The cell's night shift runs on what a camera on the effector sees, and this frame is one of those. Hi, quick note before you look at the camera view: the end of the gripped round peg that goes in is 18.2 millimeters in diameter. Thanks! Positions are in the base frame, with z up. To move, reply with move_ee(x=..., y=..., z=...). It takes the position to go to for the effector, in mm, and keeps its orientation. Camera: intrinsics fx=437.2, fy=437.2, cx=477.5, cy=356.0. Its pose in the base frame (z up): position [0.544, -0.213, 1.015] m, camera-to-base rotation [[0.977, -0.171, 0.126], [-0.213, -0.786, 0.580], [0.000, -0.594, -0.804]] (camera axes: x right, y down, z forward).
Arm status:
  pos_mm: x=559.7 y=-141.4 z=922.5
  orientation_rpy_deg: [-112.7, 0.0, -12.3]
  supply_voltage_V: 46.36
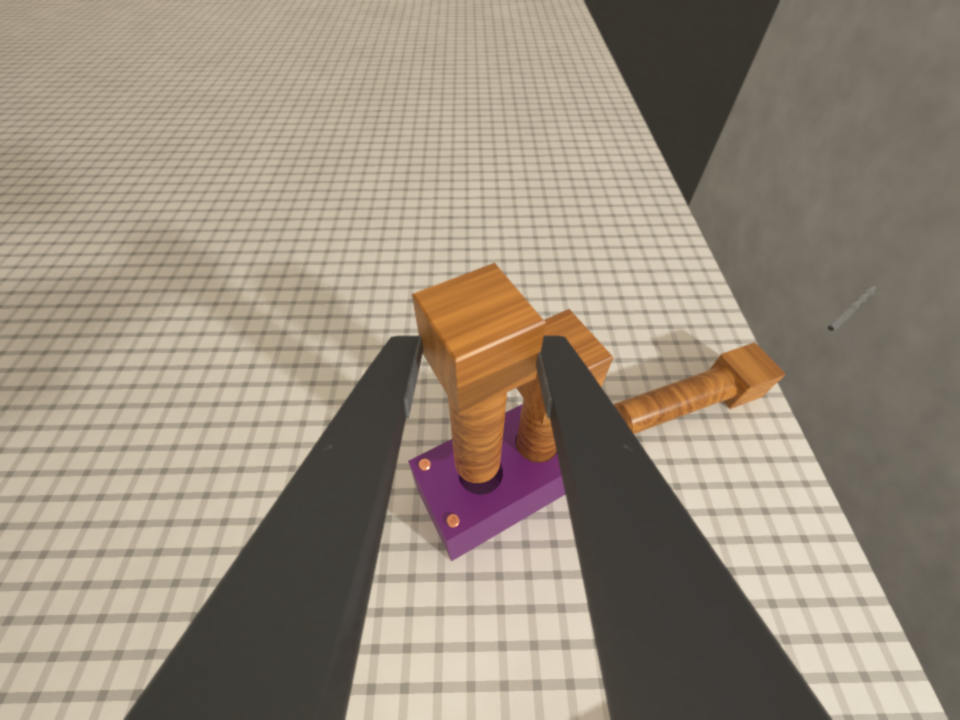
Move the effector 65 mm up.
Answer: move_ee(x=559.7, y=-141.4, z=987.5)
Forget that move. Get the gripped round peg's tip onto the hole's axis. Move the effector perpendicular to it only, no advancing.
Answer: move_ee(x=561.1, y=-141.1, z=922.5)
